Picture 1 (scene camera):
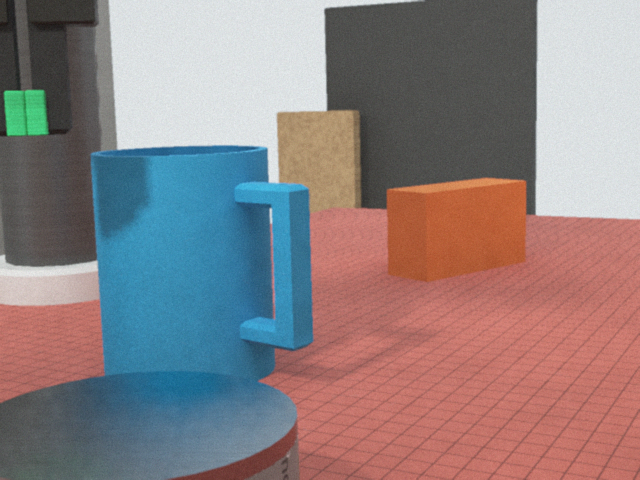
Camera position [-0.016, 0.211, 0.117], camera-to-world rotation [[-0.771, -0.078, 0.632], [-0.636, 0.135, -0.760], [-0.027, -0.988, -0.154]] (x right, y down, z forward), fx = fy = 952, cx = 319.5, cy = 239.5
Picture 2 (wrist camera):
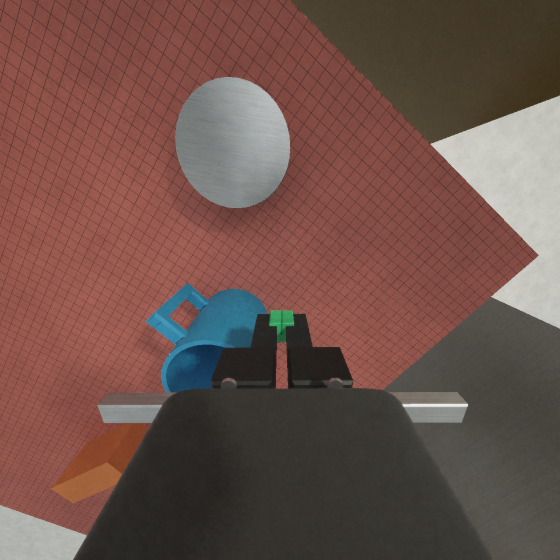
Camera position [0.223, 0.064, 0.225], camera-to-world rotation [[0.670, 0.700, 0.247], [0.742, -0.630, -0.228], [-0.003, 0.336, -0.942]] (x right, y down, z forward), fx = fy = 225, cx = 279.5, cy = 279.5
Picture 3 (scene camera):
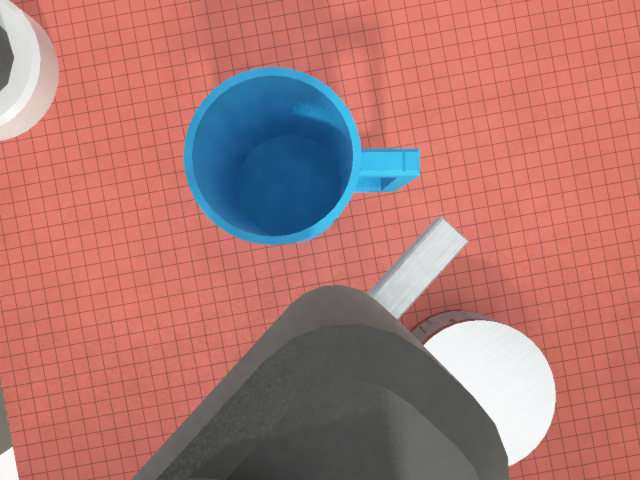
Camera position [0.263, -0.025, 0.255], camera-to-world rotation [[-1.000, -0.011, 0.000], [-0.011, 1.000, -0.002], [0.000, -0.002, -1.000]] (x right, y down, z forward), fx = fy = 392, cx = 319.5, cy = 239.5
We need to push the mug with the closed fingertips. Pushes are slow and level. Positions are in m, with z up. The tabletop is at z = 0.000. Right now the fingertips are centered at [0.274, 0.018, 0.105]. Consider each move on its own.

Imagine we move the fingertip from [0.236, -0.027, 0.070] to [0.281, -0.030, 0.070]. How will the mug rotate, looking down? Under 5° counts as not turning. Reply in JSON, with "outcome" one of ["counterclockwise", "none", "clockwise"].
{"outcome": "clockwise"}

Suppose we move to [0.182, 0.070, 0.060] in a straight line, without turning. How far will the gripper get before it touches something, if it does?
All the way
